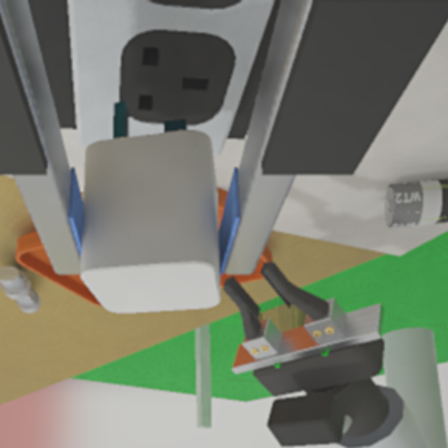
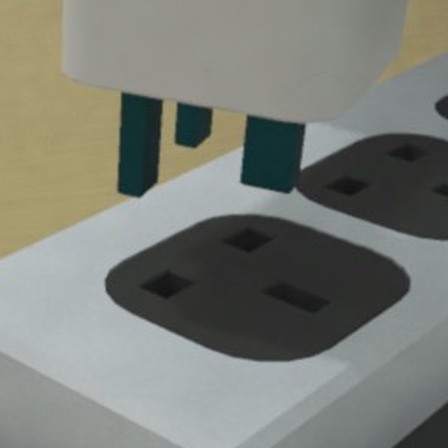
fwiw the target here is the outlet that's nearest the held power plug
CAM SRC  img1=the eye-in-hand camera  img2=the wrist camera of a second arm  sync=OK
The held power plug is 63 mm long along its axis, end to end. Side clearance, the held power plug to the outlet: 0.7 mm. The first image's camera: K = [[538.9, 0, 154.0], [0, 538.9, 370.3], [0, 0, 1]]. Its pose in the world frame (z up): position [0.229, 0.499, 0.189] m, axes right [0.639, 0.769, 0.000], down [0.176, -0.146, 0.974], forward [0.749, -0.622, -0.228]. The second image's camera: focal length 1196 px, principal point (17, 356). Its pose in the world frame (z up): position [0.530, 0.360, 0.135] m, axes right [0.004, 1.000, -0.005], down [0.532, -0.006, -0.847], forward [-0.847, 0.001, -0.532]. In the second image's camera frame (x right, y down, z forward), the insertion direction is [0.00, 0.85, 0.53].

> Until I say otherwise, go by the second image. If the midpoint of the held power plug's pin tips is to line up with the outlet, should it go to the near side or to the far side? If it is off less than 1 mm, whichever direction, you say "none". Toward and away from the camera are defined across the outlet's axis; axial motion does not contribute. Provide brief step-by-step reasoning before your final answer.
The second image: tip at (222, 176), outlet at (257, 279)
The first image: tip at (154, 125), outlet at (174, 83)
Let g be the gap along the axis, d the offset away from the second image's camera, and s the offset to the right in the second image
s ≈ -7.1 mm
In the second image it looks 15.4 mm out along the axis: 0.88 g + 0.47 d + 0.01 s = 15.4
In the first image it looks 13.0 mm out along the axis: 0.75 g - 0.6 d - 0.28 s = 13.0
Solving: g = 16.4 mm, d = 2.2 mm
Final answer: near side

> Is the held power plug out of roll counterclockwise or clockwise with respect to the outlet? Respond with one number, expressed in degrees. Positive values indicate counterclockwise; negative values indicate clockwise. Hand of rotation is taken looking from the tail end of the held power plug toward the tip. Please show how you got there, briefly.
Across its tip, its midline runs from (154, 162) to (294, 191)
Matched to the outlet, that would run from (164, 156) to (284, 198)
So it's rolled about 16° counterclockwise
Final answer: 16

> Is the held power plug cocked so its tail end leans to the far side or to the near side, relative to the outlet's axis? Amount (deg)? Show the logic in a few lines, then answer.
Tip at (222, 176)
20 mm back along its center line: (234, 50)
If it were straight, that would be at (234, 50)
The difference has a component of 0.0 px to the near side
At about 2.14 px/mm, that's 0.0 / 2.14 = 0.0 mm
Its tail end leans asin(0.0 / 20) = 0° that way
Final answer: 0°

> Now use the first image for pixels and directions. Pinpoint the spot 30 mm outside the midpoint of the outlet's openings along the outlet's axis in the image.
(175, 156)

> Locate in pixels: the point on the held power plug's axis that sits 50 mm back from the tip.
(154, 254)

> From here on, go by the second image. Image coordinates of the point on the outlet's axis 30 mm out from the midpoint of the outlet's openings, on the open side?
(278, 100)

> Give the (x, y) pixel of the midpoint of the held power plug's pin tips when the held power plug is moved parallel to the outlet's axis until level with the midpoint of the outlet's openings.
(213, 269)

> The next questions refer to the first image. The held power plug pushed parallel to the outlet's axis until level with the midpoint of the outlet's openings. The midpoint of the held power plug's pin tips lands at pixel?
(154, 86)

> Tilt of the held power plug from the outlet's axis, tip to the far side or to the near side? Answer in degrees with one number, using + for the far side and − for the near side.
0
